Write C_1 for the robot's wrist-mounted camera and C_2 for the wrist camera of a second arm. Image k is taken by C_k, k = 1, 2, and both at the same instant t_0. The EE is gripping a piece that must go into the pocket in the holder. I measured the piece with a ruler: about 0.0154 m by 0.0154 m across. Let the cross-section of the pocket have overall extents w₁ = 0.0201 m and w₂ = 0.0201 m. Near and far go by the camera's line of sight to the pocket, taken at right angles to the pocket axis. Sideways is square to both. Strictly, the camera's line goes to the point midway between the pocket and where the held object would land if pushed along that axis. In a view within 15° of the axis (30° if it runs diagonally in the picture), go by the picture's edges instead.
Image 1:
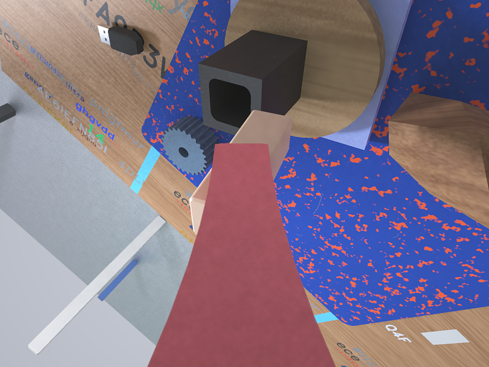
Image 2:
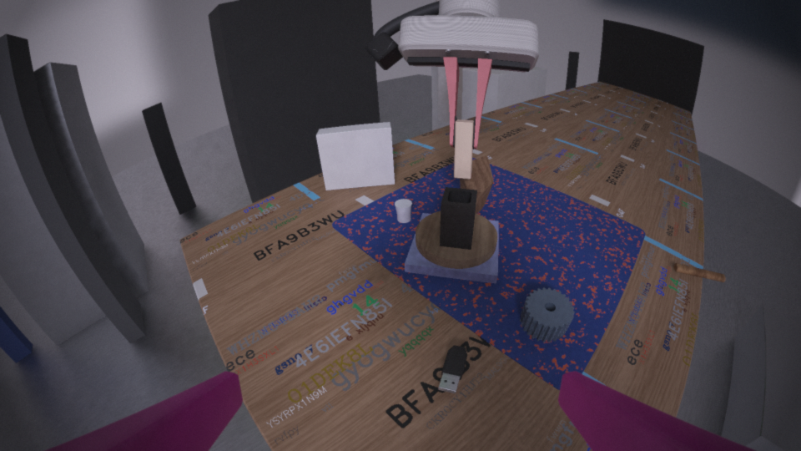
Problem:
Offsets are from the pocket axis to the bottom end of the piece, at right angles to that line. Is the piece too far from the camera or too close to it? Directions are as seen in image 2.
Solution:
Too far from the camera, by 23.3 mm.

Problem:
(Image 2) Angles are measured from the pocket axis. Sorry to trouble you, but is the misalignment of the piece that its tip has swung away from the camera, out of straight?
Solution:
No

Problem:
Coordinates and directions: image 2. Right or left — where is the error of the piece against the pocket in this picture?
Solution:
Right

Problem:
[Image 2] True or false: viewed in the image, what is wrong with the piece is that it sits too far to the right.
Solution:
True

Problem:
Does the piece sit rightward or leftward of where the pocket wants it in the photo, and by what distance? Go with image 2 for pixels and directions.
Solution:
Rightward, 1.6 mm
